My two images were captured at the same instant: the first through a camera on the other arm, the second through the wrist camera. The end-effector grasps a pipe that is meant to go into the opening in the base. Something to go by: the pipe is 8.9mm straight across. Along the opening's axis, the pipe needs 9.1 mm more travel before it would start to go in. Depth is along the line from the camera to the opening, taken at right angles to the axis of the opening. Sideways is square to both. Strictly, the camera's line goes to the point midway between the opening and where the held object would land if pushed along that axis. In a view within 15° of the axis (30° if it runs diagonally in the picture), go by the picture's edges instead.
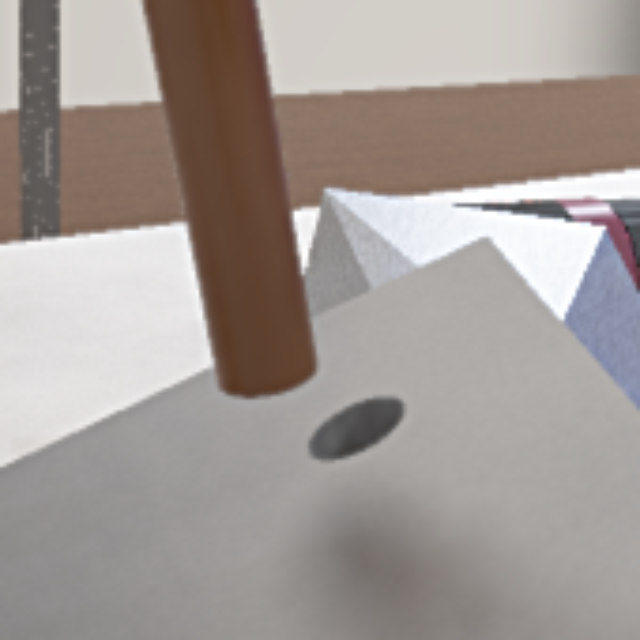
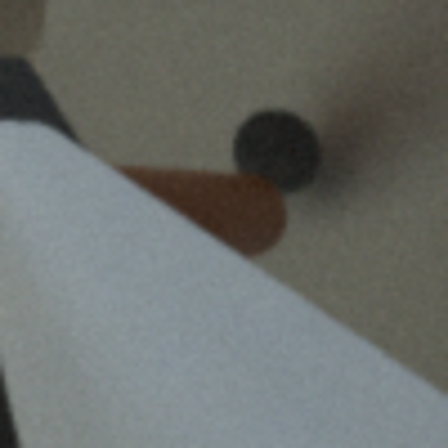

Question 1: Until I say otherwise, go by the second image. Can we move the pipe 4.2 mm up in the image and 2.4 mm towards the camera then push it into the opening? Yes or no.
No. Tilt the pipe's tail end 9 degrees down in the image and 12 degrees away from the camera, pivoting on its leading end. Then make that move, and slide it straight in.
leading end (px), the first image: [268, 373]
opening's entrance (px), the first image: [356, 427]
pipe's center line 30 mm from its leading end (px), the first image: [208, 45]
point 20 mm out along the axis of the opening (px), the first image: [264, 242]
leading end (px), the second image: [243, 216]
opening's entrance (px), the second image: [275, 152]
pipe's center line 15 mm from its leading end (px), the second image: [194, 216]
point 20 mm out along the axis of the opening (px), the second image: [194, 195]
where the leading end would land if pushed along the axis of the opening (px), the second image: [278, 196]
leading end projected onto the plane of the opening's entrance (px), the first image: [310, 455]

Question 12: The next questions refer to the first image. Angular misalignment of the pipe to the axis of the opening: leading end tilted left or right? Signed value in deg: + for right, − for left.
-15

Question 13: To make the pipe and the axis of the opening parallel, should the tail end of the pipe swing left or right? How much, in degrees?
left, 15 degrees
